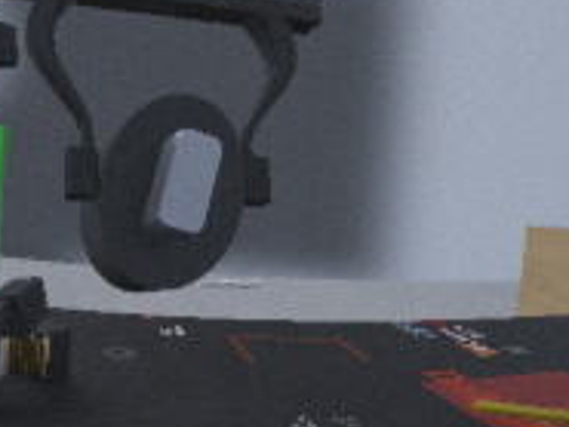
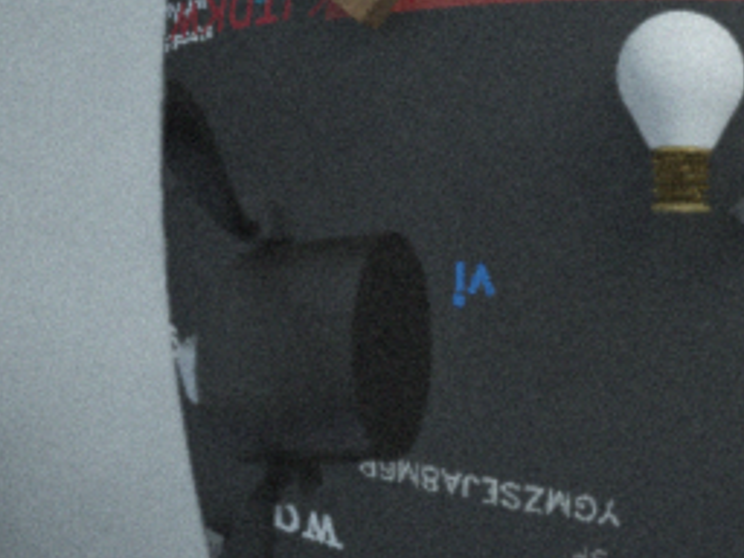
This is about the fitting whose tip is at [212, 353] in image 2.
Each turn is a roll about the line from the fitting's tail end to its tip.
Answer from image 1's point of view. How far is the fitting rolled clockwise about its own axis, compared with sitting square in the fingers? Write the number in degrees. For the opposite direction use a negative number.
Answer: 16.5
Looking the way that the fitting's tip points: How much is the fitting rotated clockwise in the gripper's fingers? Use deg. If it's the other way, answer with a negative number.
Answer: -16.5
